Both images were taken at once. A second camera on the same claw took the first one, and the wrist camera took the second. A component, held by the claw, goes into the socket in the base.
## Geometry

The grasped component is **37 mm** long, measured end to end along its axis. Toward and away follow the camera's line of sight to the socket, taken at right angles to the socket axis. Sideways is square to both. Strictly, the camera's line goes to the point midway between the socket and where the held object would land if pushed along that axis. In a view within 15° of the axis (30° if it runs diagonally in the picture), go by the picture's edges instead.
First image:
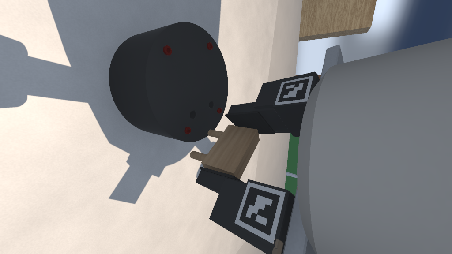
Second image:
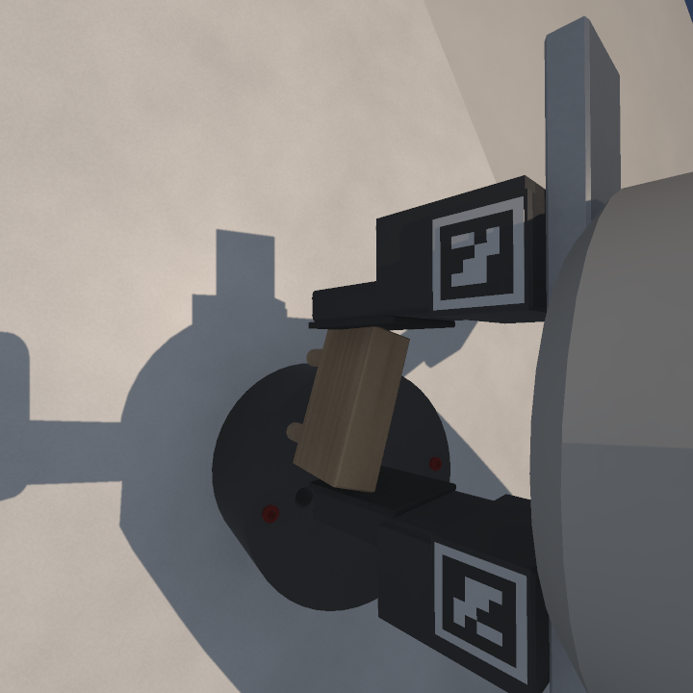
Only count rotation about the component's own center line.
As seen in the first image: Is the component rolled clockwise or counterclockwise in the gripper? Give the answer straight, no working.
clockwise
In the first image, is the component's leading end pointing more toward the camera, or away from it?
away
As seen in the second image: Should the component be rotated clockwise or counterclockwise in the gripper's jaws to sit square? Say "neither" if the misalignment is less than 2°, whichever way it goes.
counterclockwise
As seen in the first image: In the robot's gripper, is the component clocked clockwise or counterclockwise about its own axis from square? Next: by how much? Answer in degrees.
17° clockwise
